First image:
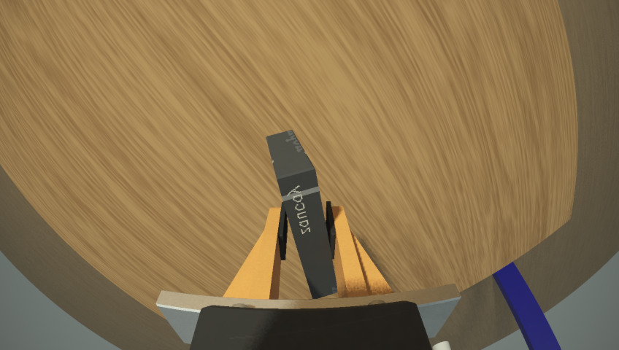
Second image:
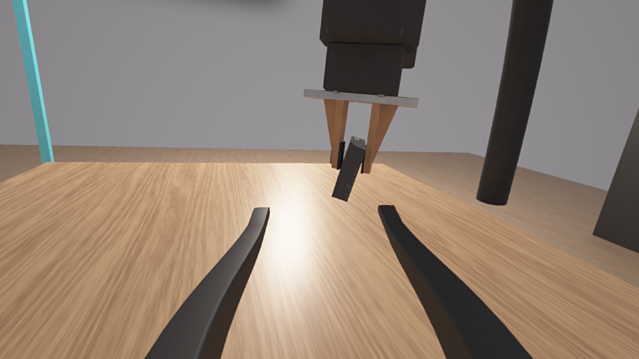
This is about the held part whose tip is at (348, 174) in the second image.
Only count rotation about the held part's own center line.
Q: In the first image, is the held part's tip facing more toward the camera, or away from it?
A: Away

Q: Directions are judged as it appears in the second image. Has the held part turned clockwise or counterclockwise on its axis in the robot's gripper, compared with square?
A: Clockwise

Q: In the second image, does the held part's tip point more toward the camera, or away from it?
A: Toward
